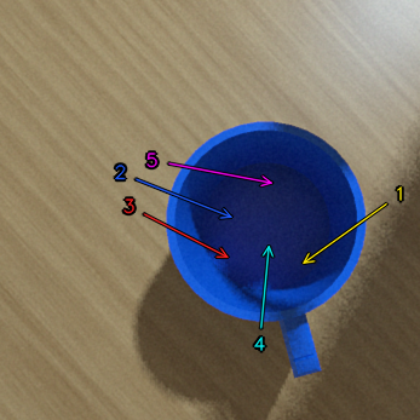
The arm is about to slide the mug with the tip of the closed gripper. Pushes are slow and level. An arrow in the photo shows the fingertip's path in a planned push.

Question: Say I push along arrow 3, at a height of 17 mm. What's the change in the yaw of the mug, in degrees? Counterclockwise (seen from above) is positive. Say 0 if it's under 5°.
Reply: 25
